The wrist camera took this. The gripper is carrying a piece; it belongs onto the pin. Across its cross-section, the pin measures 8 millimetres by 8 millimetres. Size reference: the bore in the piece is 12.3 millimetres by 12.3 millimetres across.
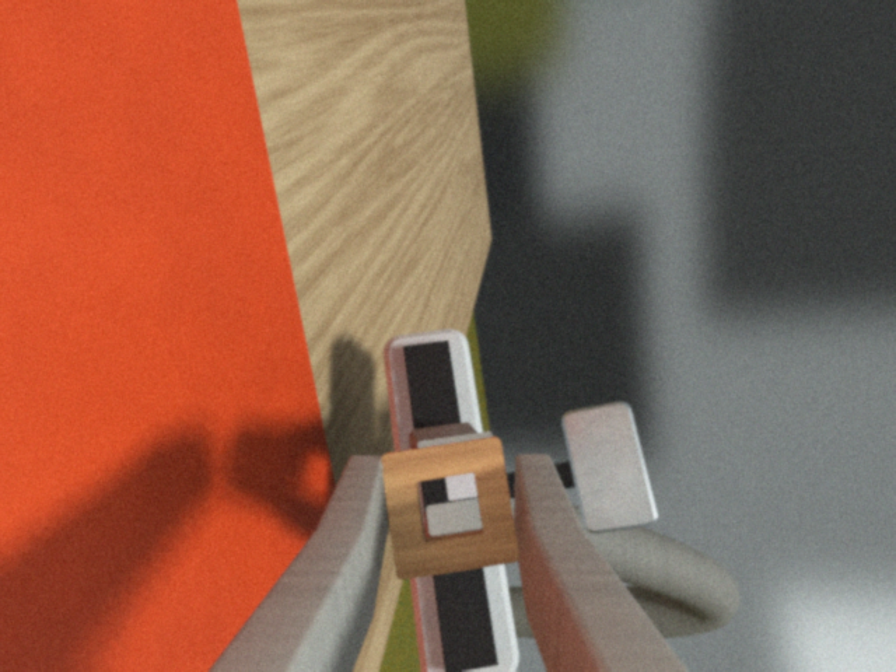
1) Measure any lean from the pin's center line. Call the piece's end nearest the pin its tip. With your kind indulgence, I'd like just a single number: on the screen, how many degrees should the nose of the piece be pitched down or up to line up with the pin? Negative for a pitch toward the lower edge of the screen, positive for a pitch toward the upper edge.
-7°

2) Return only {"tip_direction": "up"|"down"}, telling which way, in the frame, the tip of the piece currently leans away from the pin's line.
{"tip_direction": "up"}

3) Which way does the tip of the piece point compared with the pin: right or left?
Left

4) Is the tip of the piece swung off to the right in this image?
No.

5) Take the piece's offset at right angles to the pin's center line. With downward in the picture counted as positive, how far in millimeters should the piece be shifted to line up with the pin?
-5 mm

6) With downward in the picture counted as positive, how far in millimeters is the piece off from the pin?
+5 mm

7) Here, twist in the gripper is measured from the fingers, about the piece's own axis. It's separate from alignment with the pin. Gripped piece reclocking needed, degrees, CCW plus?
-8°

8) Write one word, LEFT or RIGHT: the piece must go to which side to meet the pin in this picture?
RIGHT
